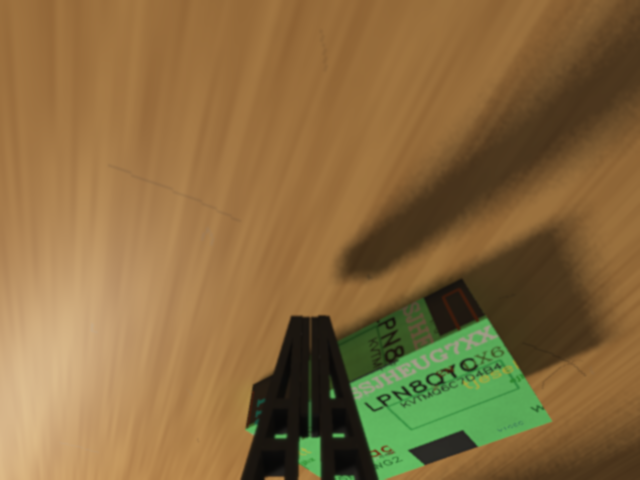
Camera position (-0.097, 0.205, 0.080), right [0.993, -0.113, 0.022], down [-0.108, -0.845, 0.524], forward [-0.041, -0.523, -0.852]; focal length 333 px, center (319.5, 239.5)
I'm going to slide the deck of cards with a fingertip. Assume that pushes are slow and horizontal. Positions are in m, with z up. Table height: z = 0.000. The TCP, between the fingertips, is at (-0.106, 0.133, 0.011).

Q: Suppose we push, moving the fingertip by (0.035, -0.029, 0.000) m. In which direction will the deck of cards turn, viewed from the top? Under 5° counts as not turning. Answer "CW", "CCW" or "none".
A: CW

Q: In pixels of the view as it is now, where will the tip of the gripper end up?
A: (426, 379)

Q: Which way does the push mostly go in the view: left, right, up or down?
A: right
